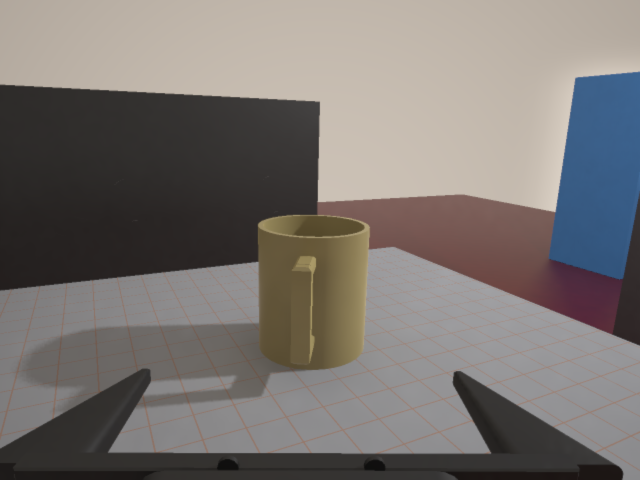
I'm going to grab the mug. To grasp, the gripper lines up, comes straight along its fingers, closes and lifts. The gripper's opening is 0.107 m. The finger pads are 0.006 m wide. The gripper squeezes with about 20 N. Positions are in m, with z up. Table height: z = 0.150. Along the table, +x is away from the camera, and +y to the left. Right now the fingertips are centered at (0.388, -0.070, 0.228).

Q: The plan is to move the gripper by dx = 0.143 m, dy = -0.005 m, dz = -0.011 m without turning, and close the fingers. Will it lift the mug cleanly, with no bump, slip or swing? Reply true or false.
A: true

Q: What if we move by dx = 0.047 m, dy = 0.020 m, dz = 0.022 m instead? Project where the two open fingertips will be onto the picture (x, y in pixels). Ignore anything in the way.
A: (139, 272) and (382, 276)

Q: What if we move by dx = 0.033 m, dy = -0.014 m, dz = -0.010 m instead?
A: (213, 357) and (462, 359)
